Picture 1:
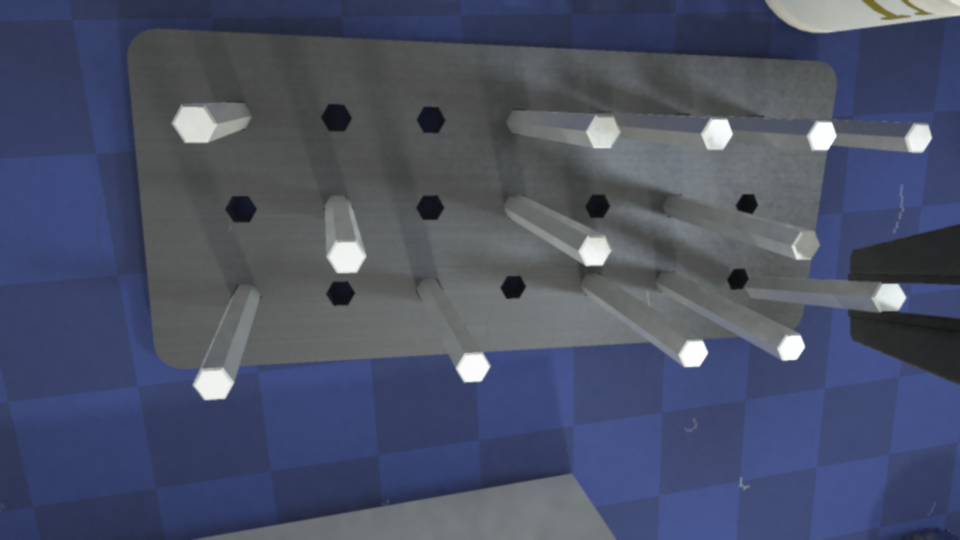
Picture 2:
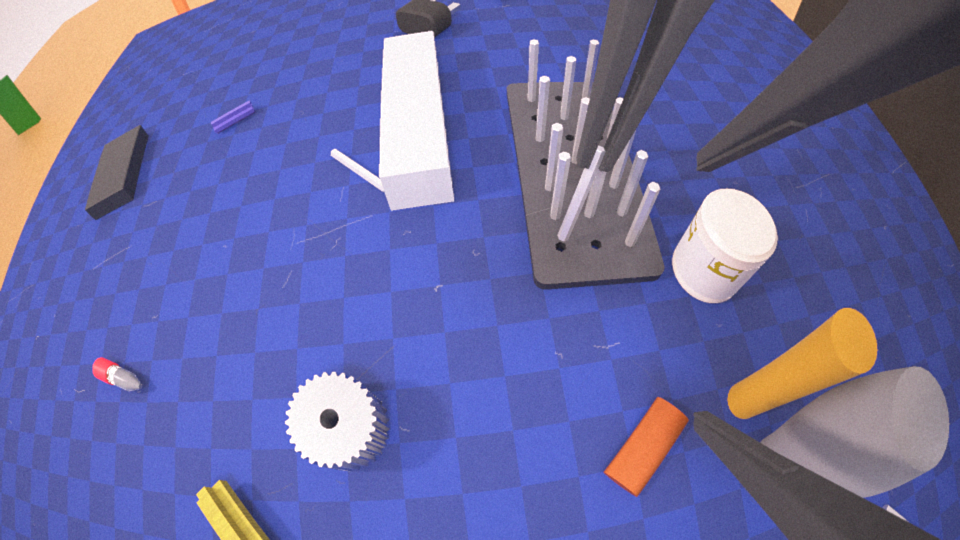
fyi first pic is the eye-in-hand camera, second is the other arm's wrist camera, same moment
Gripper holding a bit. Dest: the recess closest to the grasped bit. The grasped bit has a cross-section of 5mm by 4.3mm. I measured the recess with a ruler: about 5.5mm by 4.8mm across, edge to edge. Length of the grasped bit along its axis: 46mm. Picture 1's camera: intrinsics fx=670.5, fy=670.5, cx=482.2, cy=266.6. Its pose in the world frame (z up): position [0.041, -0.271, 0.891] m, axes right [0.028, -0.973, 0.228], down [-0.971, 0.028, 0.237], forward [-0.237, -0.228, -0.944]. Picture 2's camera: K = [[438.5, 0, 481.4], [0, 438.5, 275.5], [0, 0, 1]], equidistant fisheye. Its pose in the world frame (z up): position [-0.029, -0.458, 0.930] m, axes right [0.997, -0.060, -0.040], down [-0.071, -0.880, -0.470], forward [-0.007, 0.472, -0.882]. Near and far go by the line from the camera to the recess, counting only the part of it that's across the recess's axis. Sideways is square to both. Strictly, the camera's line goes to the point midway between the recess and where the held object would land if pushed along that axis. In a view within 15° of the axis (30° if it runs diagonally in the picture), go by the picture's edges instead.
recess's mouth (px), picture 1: [738, 279]
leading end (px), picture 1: [756, 287]
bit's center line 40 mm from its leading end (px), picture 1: [865, 295]
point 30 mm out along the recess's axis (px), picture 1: [837, 322]
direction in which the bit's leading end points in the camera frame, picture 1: [0.00, 0.00, 1.00]
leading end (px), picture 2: [562, 238]
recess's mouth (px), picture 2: [560, 246]
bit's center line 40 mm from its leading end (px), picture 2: [594, 161]
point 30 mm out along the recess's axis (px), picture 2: [569, 205]
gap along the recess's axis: 6.8 mm
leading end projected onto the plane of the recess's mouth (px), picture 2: [560, 246]
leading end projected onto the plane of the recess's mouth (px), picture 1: [737, 279]
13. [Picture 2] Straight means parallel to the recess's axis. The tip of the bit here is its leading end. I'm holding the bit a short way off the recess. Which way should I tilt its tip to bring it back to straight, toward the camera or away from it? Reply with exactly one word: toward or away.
away
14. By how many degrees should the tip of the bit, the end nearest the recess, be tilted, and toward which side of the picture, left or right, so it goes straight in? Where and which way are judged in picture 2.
9° to the right
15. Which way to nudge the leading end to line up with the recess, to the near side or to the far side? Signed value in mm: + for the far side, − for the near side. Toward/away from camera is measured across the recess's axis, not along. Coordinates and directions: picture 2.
-0.2
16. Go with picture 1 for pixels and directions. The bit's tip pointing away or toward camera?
away
